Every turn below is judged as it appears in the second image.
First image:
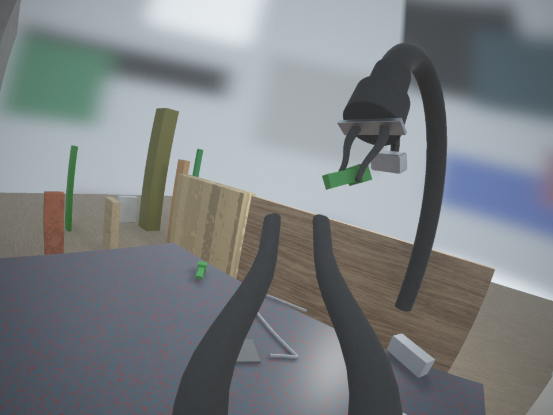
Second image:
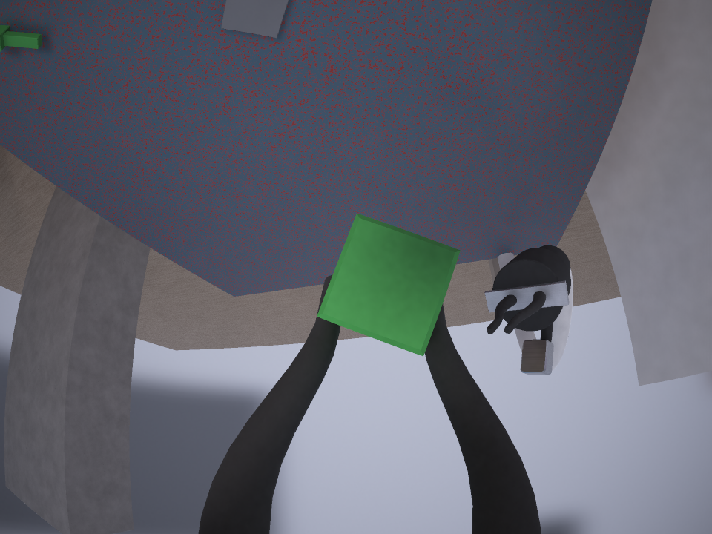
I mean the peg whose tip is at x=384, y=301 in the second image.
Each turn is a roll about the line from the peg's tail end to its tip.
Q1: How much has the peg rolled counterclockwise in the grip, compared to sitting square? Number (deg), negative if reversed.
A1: -19
